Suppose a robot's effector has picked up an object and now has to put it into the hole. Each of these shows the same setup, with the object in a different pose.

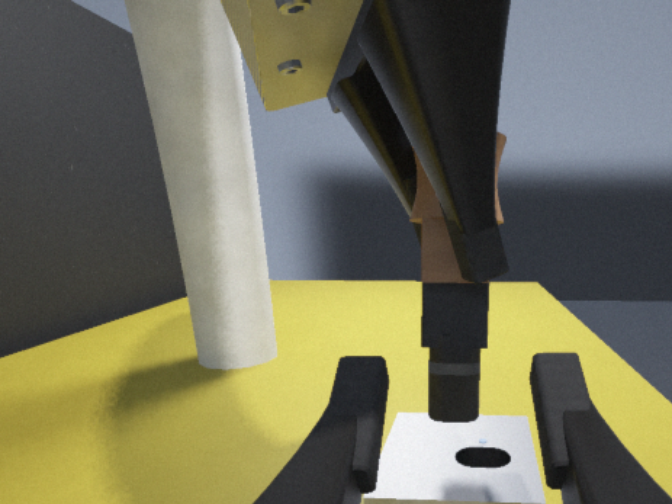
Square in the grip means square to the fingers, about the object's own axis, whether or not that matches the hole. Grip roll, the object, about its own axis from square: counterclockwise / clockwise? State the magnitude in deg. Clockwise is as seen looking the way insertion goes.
Clockwise, 22°
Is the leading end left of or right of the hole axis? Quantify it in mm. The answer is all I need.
Left, 7 mm

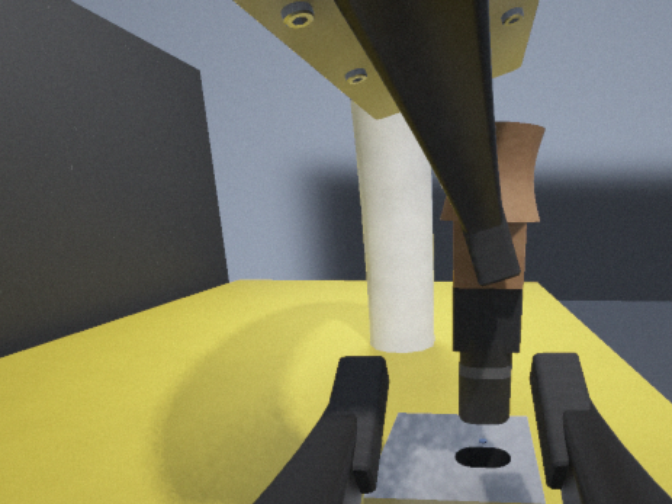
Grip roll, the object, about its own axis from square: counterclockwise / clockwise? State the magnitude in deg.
0°
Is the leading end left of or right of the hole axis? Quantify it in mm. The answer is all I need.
0 mm
